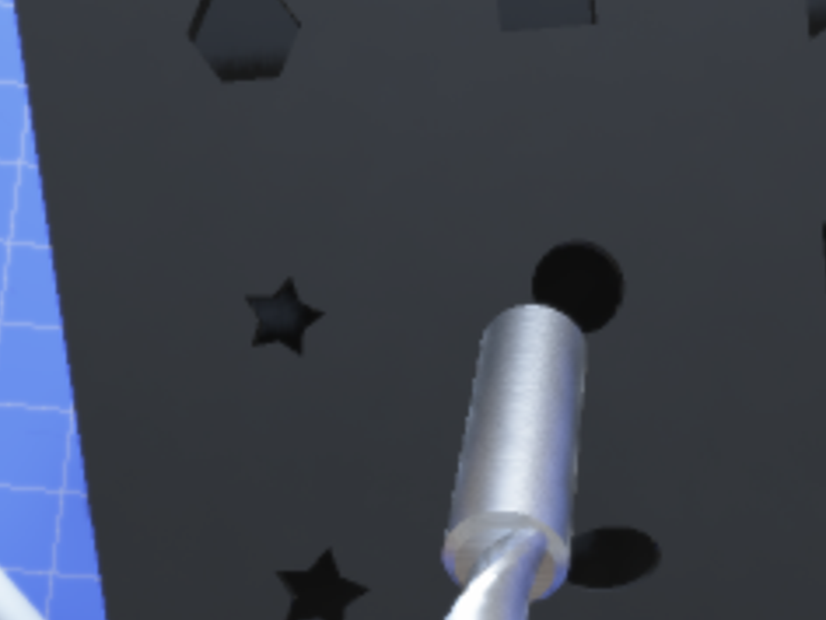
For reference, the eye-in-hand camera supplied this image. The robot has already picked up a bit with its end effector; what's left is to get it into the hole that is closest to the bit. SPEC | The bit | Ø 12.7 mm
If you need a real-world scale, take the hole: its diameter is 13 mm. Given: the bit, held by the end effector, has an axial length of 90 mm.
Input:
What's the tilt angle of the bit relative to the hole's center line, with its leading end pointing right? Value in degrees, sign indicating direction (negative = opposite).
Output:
7

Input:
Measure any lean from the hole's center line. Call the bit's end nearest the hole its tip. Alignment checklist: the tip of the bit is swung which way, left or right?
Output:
right

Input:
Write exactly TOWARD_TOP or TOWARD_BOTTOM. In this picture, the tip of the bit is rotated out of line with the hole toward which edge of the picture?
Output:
TOWARD_TOP

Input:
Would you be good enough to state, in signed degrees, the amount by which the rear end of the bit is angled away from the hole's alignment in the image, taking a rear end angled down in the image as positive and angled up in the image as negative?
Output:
+36°

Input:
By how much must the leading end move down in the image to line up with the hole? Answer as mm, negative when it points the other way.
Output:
-10

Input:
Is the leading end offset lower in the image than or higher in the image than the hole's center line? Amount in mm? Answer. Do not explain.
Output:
Lower, 10 mm

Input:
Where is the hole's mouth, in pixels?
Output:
(578, 287)

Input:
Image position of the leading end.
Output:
(534, 345)

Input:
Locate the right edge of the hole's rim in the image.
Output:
(624, 287)

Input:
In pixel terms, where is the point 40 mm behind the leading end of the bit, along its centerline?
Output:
(505, 563)

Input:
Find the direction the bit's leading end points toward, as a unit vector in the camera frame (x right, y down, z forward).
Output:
[0.03, -0.66, 0.75]

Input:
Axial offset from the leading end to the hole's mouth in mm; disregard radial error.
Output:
Unclear from nearly end-on: probably 14 to 36 mm. A side view would settle it.

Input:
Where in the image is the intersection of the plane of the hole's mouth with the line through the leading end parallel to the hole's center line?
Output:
(523, 357)

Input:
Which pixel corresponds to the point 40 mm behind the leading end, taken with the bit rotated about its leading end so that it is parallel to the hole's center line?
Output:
(559, 319)

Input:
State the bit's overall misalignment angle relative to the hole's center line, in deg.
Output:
37°
